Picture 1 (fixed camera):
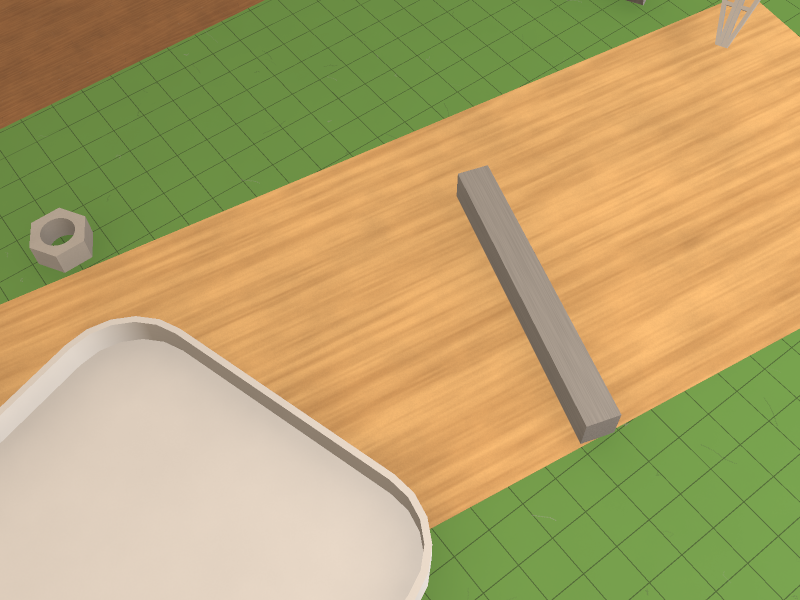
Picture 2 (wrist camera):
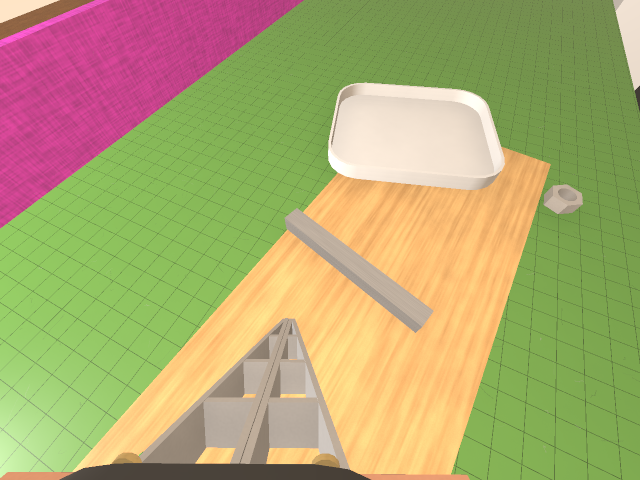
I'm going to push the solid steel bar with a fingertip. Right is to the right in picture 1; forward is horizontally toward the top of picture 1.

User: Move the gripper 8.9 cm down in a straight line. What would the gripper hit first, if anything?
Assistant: Nothing
